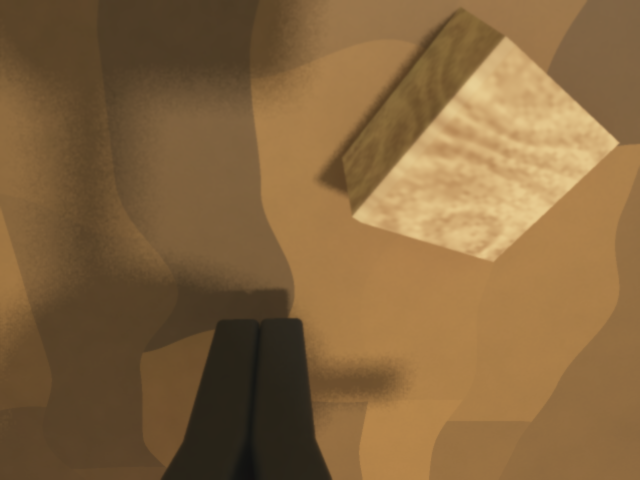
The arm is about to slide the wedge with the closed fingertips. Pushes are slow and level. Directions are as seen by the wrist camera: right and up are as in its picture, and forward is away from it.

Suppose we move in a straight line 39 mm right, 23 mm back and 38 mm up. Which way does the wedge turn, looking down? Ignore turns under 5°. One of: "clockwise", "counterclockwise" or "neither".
neither

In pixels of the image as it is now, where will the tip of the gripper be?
[463, 175]

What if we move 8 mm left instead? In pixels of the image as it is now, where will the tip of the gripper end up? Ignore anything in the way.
[227, 357]
